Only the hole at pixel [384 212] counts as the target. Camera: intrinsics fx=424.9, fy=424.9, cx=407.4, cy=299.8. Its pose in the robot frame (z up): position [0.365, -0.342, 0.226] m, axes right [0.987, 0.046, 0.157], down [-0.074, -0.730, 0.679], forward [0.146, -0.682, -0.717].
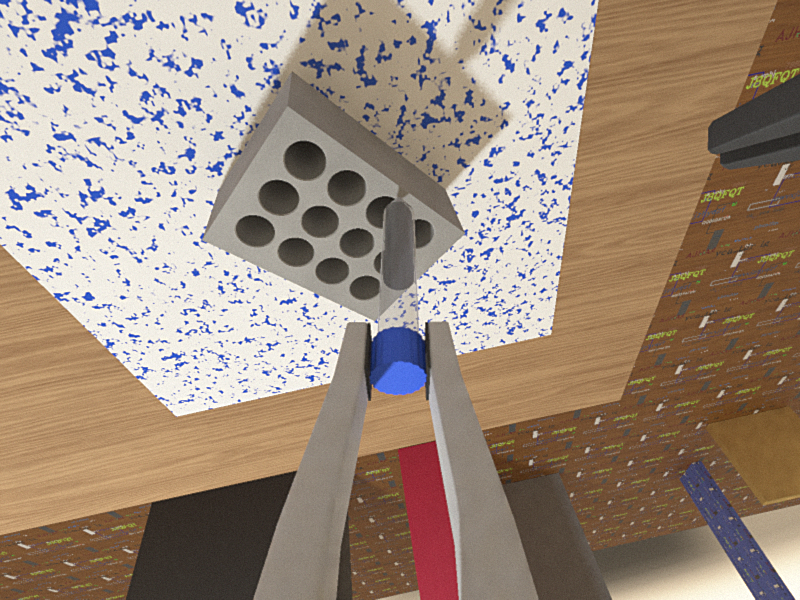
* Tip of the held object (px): (399, 200)
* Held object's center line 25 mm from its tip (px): (398, 230)
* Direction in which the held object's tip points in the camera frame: [-0.01, -0.70, 0.72]
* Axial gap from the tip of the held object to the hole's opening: 1.8 mm
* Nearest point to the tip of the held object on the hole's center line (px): (384, 214)
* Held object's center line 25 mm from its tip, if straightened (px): (407, 229)
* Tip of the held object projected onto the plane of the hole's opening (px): (398, 198)
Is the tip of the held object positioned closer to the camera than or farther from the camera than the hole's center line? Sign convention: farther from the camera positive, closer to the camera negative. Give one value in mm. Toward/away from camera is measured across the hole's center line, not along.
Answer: -5.8
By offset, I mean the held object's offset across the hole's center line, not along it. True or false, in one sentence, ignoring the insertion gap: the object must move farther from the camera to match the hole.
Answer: True, it must move farther from the camera.
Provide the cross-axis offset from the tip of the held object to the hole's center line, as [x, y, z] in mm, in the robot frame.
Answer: [-6.7, -7.5, 0.0]
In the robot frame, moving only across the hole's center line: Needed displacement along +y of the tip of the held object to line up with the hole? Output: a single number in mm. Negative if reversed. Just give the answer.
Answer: -7.5
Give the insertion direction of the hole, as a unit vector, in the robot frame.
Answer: [0.00, 0.00, -1.00]
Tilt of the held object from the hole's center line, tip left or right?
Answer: Right
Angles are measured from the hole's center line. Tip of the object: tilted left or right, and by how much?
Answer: Right by 8°
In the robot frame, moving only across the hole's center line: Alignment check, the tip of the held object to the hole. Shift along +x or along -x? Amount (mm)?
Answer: 6.7 mm -x
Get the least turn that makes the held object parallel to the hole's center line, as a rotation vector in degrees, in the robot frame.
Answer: [-1, 8, 0]
